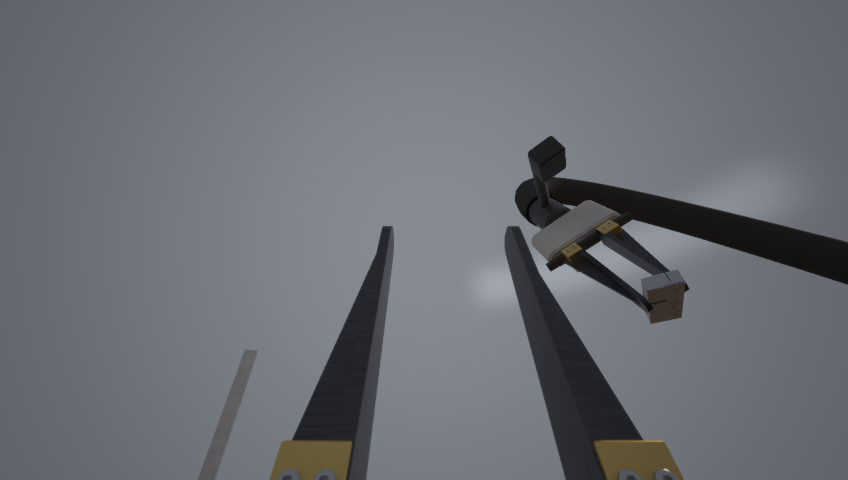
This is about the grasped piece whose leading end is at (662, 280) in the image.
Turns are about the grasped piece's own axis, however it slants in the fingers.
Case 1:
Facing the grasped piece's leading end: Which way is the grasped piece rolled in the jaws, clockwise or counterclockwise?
Clockwise
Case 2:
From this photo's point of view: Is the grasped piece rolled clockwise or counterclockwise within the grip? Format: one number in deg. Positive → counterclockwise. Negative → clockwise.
-18
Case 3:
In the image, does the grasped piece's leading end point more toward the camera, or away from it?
Toward
